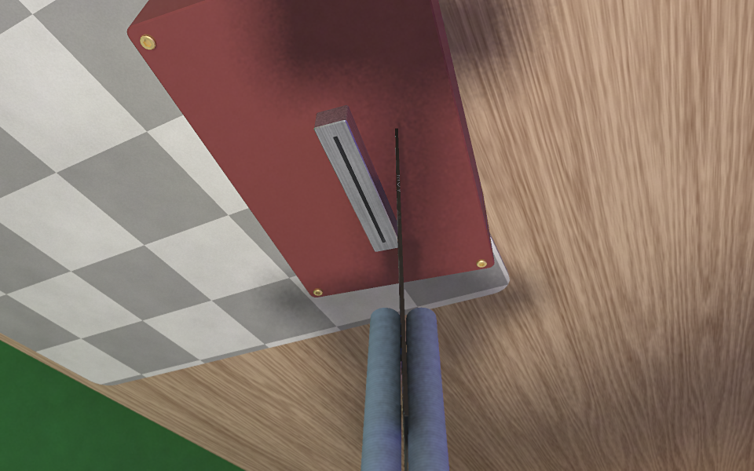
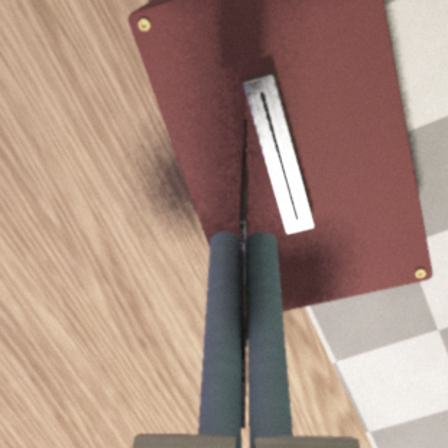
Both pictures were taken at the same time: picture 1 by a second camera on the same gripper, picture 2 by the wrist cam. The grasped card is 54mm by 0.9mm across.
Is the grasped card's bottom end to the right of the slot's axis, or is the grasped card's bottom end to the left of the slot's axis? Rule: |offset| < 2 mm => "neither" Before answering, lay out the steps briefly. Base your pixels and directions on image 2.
Tip at (246, 189), slot at (280, 159)
Gap along the axis ≈ 7.0 mm
Pushed straight in, it lands at (246, 181)
Its miss has a component of 36.4 px left
Scale that way ≈ 2.62 px/mm
Offset = 36.4 / 2.62 = 13.9 mm
=> Left

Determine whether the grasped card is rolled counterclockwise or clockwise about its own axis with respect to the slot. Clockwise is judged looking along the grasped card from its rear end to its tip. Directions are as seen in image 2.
Clockwise

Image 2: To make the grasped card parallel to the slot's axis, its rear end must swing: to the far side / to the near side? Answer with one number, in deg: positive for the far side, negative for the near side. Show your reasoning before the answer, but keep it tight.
If it were straight, the grasped card would be seen about 26° from end-on
It's seen about 21° from end-on
Its rear end leans 26 - 21 = 5° to the near side, so its tip points to the far side
=> 5

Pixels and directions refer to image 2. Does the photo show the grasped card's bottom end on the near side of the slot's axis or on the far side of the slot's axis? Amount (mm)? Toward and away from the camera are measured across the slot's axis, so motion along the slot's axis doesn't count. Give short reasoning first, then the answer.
Image 2: tip at (246, 189), slot at (280, 159)
Image 1: tip at (397, 189), slot at (362, 194)
Let g be the gap along the axis, d the offset away from image 2's camera, and s the offset to the right in image 2
s ≈ -13.9 mm
In image 2 it looks 8.6 mm out along the axis: 0.38 g + 0.92 d + 0.08 s = 8.6
In image 1 it looks -2.8 mm out along the axis: 0.69 g - 0.71 d + 0.15 s = -2.8
Solving: g = 6.9 mm, d = 7.7 mm
=> Far side, 7.7 mm

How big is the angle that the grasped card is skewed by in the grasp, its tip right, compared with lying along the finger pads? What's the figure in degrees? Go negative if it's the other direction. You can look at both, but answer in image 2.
1
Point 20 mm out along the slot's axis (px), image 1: (359, 235)
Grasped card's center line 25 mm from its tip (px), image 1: (399, 248)
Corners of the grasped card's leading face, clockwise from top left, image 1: (395, 131), (398, 131), (399, 234), (397, 234)
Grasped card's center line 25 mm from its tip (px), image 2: (245, 216)
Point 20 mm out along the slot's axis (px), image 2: (284, 181)
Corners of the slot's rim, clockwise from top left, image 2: (260, 94), (264, 93), (299, 218), (295, 219)
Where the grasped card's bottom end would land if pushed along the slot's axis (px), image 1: (397, 175)
